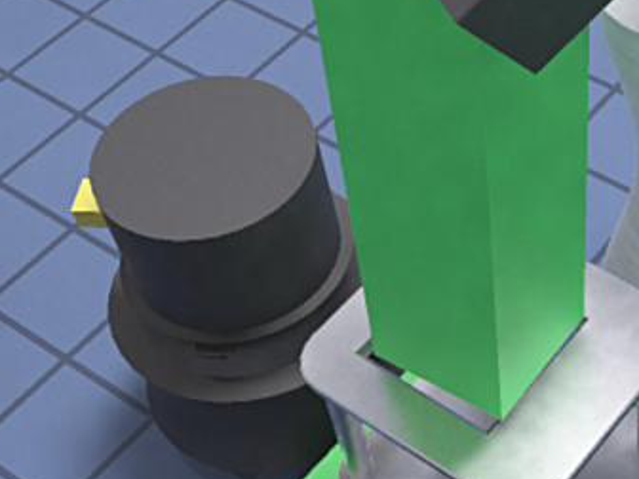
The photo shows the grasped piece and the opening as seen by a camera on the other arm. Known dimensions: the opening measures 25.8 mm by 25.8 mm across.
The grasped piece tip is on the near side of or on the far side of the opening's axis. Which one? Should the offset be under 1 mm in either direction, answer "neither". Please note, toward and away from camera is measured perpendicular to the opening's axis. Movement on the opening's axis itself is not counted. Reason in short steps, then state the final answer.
Tip at (480, 334), opening at (472, 336)
Gap along the axis ≈ 1.9 mm
Pushed straight in, it lands at (481, 341)
Its miss has a component of 6.7 px to the near side
Scale that way ≈ 4.87 px/mm
Offset = 6.7 / 4.87 = 1.4 mm
So: near side

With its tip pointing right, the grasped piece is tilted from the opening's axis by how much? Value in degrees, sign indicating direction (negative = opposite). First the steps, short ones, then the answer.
Tip at (480, 334)
50 mm back along its center line: (463, 107)
If it were straight, that would be at (449, 118)
The difference has a component of 15.7 px right
At about 7.4 px/mm, that's 15.7 / 7.4 = 2.1 mm
Its top leans asin(2.1 / 50) = 2° that way, so its tip points left
So: -2

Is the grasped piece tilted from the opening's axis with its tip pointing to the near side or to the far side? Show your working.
If it were straight, the grasped piece would be seen about 36° from end-on
It's seen about 38° from end-on
Its top leans 38 - 36 = 2° to the far side, so its tip points to the near side
So: near side

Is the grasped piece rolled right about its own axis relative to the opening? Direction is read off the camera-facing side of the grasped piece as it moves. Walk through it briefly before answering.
Across its tip, its midline runs from (419, 304) to (544, 366)
Matched to the opening, that would run from (422, 300) to (541, 370)
So it's rolled about 4° right
So: yes

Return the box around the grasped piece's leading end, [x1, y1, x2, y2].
[374, 257, 584, 420]

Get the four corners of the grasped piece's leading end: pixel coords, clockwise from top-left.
(461, 257), (584, 316), (502, 420), (374, 354)

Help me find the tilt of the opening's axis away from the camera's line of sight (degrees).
36°

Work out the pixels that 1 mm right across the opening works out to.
6.0

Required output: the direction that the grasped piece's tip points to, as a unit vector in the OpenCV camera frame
[-0.01, 0.64, 0.77]

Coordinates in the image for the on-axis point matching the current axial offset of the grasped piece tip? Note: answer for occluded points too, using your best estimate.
(471, 329)

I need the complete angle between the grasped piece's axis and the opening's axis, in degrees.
3°
